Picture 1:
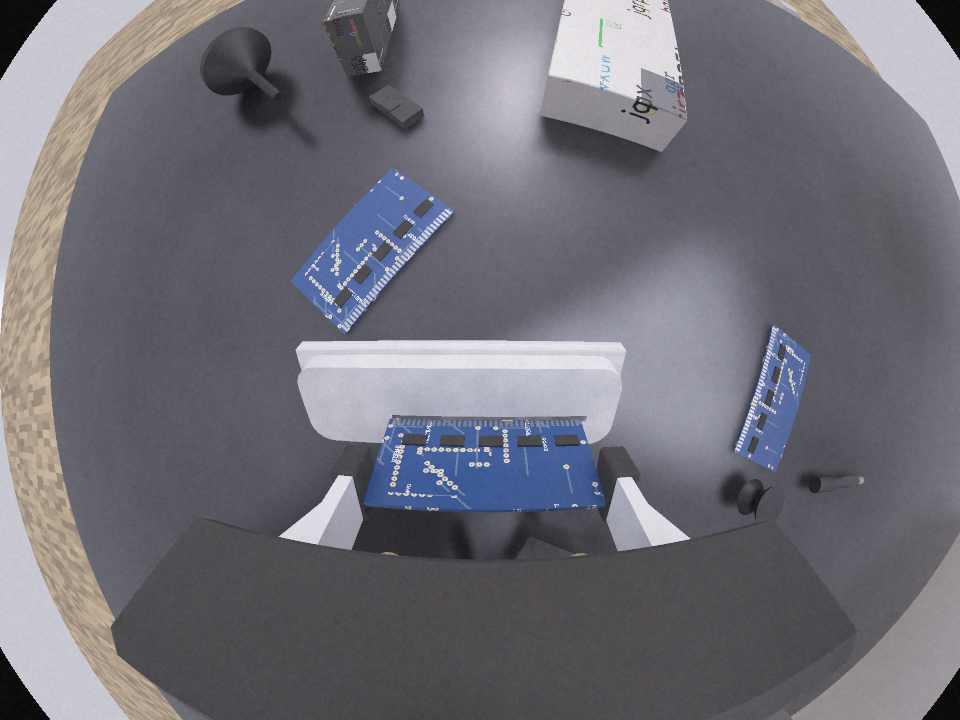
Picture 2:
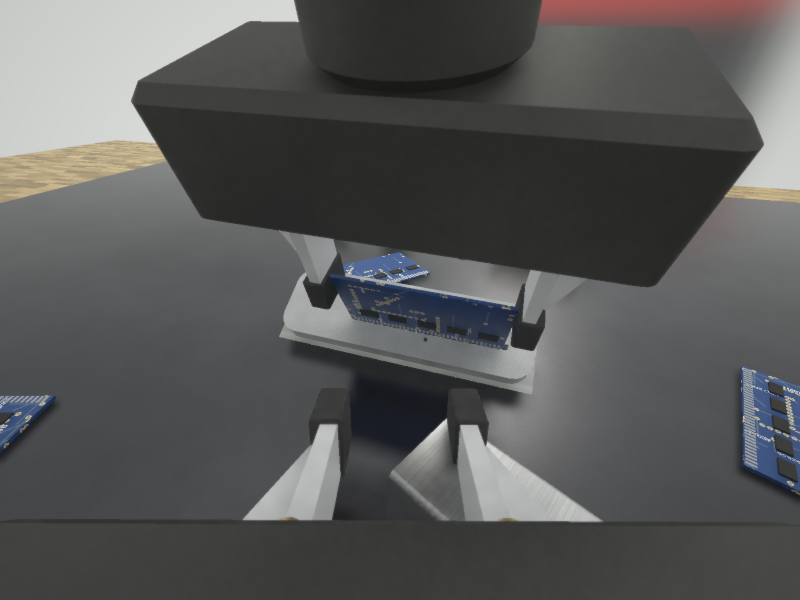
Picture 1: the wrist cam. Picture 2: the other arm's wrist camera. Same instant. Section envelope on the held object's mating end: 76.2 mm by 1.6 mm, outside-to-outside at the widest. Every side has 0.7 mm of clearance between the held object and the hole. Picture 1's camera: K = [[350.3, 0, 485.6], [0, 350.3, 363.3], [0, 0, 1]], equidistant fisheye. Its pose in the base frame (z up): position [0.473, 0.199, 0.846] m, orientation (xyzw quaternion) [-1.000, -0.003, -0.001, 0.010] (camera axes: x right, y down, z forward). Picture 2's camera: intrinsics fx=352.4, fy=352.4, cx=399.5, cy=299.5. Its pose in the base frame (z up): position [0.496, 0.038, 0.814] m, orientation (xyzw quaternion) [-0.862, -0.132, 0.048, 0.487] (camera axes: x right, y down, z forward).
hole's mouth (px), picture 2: x=427, y=331
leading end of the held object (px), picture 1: x=485, y=421
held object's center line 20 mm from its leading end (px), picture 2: x=421, y=314
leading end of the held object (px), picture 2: x=424, y=331
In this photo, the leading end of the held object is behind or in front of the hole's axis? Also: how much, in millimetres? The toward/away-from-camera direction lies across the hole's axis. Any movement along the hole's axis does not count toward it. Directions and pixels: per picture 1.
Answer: behind, 0.6 mm
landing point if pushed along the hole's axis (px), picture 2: x=424, y=331
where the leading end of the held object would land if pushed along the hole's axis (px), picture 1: x=485, y=421
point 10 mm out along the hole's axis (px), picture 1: x=489, y=437
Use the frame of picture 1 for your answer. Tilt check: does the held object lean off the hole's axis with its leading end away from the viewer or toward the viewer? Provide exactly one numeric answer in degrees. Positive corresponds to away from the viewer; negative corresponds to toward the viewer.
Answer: 0
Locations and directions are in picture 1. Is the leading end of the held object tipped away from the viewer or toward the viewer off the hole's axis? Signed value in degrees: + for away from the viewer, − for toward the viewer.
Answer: 0
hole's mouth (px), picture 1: x=489, y=420
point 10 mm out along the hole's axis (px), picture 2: x=426, y=323
